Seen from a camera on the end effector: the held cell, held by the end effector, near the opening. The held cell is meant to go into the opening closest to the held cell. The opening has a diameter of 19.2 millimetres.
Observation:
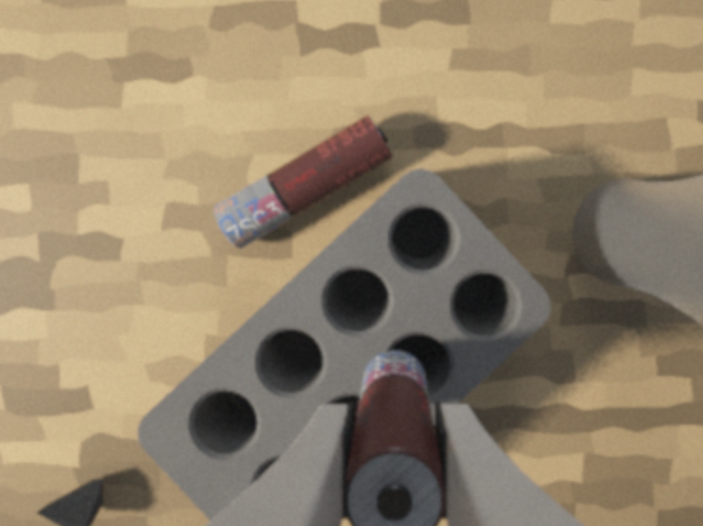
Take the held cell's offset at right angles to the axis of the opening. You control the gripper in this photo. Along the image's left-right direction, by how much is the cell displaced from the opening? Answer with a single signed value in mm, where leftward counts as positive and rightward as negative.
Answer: +8 mm
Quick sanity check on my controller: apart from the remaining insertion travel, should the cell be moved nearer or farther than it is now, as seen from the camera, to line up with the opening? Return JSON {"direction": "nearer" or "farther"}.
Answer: {"direction": "nearer"}
